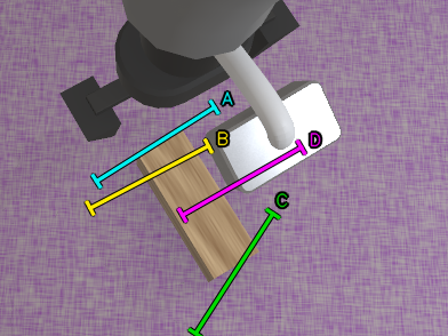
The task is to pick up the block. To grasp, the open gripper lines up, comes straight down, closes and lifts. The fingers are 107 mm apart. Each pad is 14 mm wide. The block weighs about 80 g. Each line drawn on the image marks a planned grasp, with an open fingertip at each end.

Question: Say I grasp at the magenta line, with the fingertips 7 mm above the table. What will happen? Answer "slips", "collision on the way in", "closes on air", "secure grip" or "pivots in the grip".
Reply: collision on the way in
